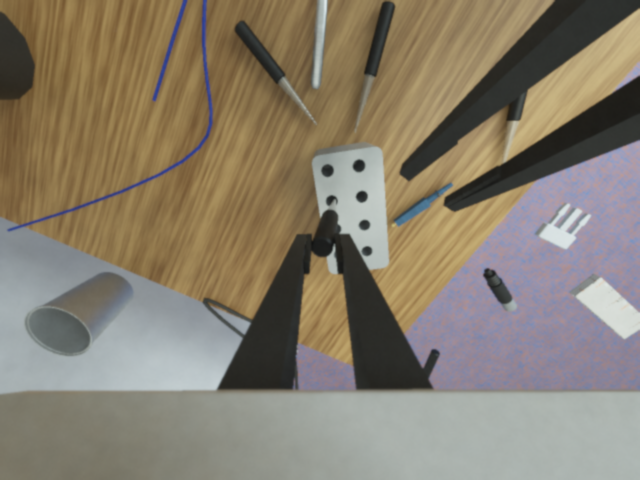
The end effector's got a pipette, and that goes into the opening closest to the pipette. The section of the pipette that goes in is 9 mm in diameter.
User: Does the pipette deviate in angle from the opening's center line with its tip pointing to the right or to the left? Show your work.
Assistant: Tip at (334, 200)
50 mm back along its center line: (329, 218)
If it were straight, that would be at (338, 219)
The difference has a component of 8.0 px to the left
At about 1.52 px/mm, that's 8.0 / 1.52 = 5.3 mm
Its tail end leans asin(5.3 / 50) = 6° that way, so its tip points to the right
Answer: Right
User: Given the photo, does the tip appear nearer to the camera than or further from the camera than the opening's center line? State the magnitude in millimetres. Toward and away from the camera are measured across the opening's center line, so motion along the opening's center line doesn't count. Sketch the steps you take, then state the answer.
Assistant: Tip at (334, 200), opening at (331, 201)
Gap along the axis ≈ 1.1 mm
Pushed straight in, it lands at (334, 199)
Its miss has a component of 0.8 px nearer to the camera
Scale that way ≈ 1.17 px/mm
Offset = 0.8 / 1.17 = 0.7 mm
Answer: 0.7 mm nearer
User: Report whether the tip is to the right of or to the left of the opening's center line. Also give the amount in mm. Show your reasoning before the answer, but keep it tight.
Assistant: Tip at (334, 200), opening at (331, 201)
Gap along the axis ≈ 1.1 mm
Pushed straight in, it lands at (334, 199)
Its miss has a component of 3.2 px to the right
Scale that way ≈ 1.21 px/mm
Offset = 3.2 / 1.21 = 2.6 mm
Answer: 2.6 mm right
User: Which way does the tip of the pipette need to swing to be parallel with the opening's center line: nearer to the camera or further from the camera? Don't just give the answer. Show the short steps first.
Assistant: If it were straight, the pipette would be seen about 15° from end-on
It's seen about 14° from end-on
Its tail end leans 15 - 14 = 1° nearer to the camera, so its tip points further from the camera
Answer: Nearer
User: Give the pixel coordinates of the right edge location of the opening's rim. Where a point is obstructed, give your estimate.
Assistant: (337, 200)
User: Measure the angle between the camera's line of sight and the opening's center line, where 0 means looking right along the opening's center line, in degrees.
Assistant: 15
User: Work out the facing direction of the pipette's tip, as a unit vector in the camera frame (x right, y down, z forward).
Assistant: [0.12, -0.38, 0.92]
